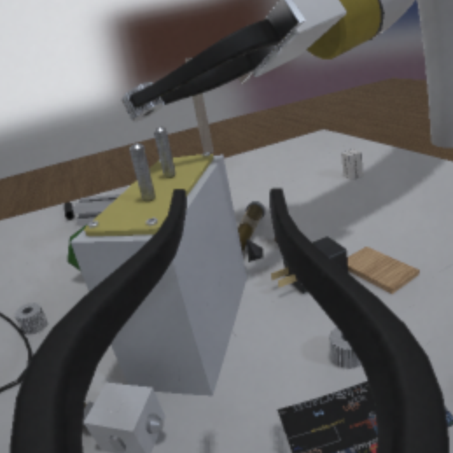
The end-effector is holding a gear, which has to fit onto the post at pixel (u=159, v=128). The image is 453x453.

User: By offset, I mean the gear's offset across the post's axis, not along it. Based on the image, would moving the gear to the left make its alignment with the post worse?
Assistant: Yes
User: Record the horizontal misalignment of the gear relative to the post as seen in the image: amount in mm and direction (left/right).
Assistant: 5 mm left
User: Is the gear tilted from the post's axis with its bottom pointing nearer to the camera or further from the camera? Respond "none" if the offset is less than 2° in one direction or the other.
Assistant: Nearer
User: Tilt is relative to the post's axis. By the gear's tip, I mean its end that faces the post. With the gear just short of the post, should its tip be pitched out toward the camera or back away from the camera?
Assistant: Back away from the camera
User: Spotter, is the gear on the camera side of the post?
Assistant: No
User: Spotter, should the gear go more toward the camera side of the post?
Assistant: Yes
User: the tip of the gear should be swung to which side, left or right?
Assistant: left
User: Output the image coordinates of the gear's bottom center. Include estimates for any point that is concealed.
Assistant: x=148, y=112
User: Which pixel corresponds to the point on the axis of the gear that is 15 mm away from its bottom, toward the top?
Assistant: x=138, y=94
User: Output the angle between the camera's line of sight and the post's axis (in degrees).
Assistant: 80°
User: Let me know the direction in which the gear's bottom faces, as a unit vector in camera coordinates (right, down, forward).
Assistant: [0.50, 0.86, -0.05]
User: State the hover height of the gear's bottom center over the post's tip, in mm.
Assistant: 8 mm
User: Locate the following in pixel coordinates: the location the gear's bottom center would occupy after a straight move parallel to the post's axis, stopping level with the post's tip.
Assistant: x=151, y=123
